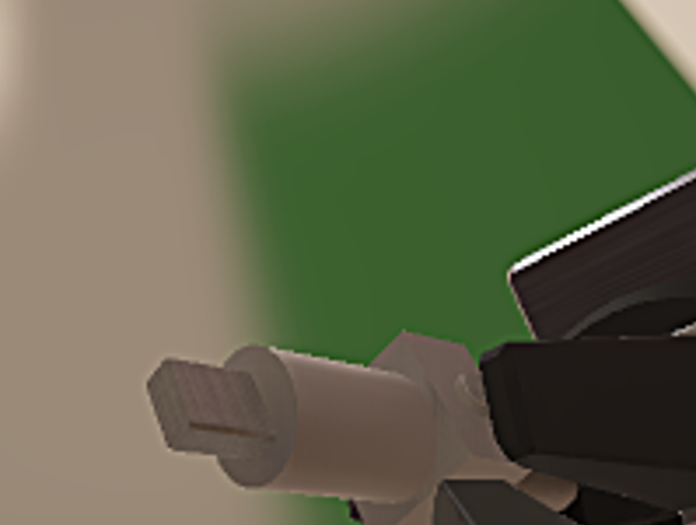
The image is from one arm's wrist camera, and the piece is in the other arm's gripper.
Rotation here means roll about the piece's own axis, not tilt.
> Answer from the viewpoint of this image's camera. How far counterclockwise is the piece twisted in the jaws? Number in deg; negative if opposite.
19.3

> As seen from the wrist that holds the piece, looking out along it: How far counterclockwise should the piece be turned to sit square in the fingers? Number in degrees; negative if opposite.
19.3
